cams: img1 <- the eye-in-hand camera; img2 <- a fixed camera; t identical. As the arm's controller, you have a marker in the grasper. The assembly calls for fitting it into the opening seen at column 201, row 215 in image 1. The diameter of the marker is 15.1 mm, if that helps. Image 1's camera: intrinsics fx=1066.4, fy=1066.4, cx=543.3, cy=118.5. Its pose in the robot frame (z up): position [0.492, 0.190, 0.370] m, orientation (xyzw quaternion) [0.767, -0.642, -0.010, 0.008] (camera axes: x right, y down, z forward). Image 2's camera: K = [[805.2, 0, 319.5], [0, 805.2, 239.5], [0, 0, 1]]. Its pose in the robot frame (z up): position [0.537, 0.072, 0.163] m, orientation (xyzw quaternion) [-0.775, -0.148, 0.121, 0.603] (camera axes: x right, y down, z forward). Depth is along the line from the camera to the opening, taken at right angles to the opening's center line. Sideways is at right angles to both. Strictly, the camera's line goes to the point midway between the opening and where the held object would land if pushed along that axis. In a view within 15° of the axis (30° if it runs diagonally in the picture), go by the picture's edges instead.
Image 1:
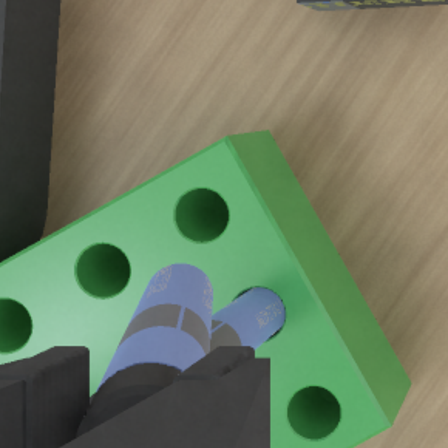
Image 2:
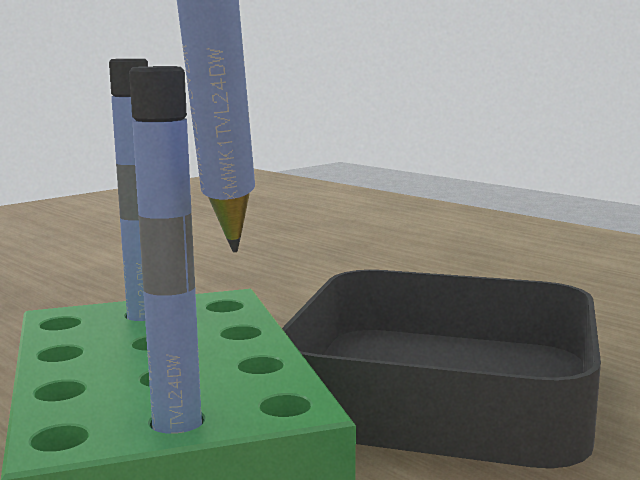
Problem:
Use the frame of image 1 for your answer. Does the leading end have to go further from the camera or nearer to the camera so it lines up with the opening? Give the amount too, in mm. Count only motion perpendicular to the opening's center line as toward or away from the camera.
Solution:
further, 7.3 mm
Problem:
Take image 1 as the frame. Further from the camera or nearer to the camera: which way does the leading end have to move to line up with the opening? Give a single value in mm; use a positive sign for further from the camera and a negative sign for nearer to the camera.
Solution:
7.3
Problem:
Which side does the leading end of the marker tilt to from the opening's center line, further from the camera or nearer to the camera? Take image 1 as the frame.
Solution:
further
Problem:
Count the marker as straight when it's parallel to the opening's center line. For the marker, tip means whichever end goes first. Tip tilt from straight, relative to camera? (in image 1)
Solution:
16° away from the camera.
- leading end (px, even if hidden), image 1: (182, 282)
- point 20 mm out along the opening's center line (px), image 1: (178, 223)
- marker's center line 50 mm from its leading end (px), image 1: (173, 316)
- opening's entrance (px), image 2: (285, 404)
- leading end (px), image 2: (235, 251)
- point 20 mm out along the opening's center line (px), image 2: (283, 345)
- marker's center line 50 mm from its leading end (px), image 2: (217, 87)
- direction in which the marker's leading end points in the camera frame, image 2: [0.04, 0.86, 0.52]
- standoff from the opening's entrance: 53.5 mm
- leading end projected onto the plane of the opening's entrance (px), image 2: (241, 419)
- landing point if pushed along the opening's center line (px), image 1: (243, 251)
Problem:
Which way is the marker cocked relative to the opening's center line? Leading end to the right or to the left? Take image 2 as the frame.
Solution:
right
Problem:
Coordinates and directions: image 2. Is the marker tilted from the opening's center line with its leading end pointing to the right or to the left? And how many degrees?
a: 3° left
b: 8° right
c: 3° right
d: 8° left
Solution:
c
